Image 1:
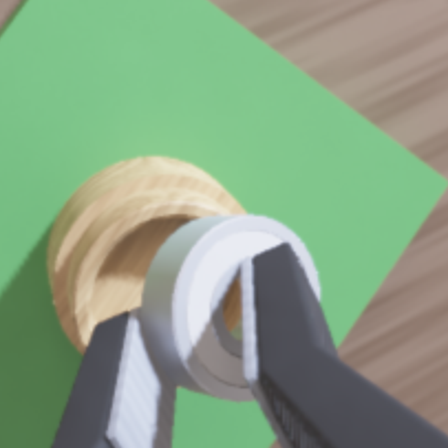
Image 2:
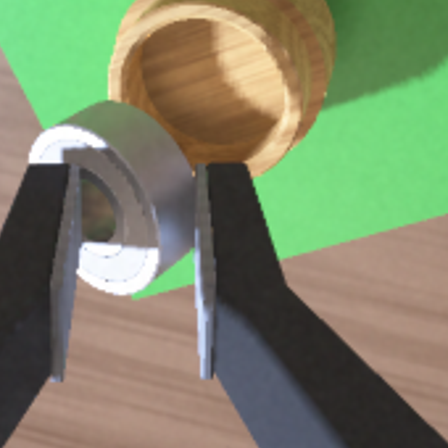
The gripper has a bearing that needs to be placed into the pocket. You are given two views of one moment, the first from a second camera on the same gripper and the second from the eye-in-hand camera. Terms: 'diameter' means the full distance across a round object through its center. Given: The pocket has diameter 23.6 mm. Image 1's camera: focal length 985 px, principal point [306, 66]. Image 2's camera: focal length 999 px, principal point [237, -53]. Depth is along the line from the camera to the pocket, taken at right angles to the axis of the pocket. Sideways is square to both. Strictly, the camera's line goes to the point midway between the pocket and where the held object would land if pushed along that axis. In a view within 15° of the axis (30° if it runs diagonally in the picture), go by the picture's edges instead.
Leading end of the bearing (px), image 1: [217, 303]
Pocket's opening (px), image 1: [172, 297]
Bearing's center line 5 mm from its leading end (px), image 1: [238, 305]
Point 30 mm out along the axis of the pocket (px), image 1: [221, 382]
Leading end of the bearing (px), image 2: [132, 182]
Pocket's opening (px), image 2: [203, 97]
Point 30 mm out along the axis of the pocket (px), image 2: [138, 209]
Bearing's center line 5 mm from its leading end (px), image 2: [105, 200]
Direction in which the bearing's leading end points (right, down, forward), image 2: [0.60, -0.27, 0.75]
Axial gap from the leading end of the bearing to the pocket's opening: 18.5 mm
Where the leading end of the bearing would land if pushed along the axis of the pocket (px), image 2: [172, 117]
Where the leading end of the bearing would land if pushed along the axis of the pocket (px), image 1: [187, 259]

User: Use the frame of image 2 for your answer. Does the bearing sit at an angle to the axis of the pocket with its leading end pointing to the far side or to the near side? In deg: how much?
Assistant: Near side, 14 degrees

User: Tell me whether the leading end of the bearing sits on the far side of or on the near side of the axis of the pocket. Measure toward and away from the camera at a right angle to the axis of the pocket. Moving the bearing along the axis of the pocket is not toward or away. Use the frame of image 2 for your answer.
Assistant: Far side

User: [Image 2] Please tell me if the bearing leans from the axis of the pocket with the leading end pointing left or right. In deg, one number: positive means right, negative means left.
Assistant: 20

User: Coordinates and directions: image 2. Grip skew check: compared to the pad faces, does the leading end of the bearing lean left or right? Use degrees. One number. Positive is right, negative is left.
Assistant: 41

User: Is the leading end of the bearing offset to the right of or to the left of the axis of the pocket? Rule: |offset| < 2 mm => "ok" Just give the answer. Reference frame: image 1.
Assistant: Right

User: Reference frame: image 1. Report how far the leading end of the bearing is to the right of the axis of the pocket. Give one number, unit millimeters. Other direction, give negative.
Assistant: 4.7
